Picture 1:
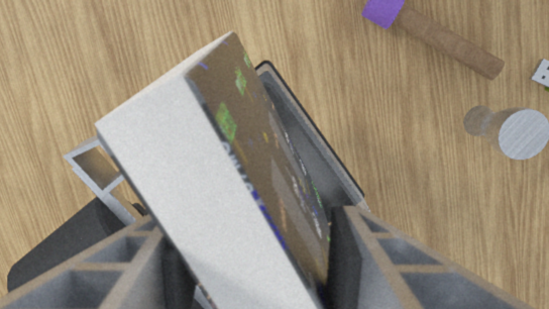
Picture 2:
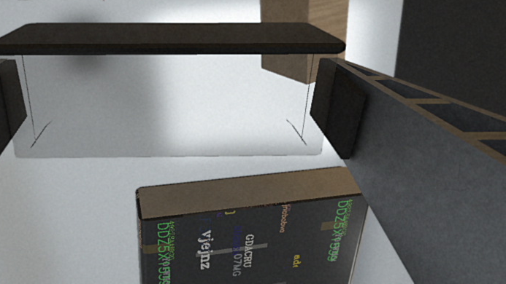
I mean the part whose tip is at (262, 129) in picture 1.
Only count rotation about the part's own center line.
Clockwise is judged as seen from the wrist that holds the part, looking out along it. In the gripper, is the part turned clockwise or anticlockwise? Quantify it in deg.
28.7 degrees anticlockwise
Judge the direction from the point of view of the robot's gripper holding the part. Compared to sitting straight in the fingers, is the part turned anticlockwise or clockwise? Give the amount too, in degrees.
28.7 degrees anticlockwise
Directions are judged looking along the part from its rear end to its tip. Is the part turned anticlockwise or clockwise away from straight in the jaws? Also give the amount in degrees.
28.7 degrees anticlockwise
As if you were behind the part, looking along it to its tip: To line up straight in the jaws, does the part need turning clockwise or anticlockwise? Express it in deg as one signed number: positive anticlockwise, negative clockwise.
-28.7
